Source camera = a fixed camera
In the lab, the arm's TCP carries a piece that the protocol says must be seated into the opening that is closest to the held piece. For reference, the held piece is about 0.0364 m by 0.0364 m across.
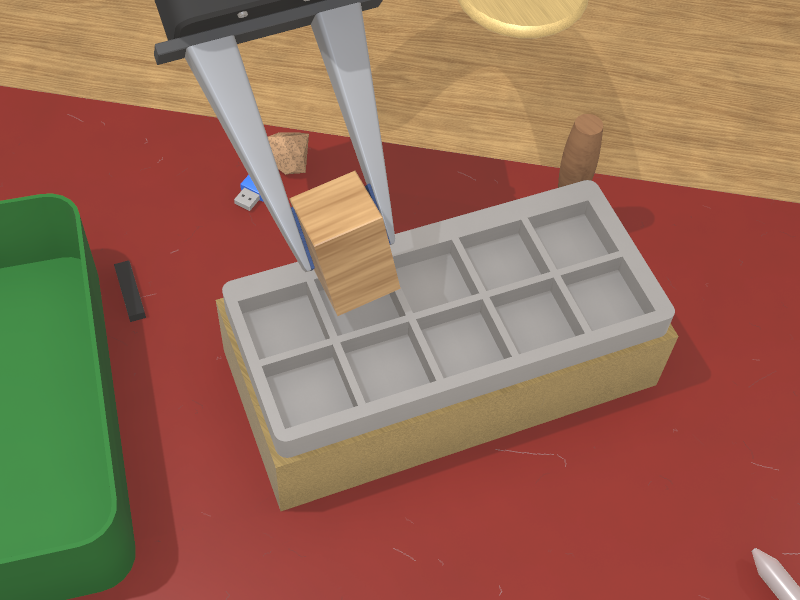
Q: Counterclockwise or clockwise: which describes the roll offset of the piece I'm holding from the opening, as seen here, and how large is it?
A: Counterclockwise, 2°.
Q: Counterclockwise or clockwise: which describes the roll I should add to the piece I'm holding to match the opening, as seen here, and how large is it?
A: Clockwise, 2°.
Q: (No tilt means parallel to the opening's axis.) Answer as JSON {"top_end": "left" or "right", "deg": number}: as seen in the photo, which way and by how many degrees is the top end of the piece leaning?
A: {"top_end": "left", "deg": 11}
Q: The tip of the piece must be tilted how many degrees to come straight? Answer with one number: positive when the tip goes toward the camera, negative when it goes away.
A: -3°
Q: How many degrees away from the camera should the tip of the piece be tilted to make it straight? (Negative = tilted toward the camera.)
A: 3°
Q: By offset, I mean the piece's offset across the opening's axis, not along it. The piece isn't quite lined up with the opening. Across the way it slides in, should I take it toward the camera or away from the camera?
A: toward
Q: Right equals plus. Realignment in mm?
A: 1.7 mm
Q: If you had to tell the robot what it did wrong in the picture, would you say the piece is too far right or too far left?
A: I'd say it's too far left.
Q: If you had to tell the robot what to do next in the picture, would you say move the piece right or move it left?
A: I'd say move it right.
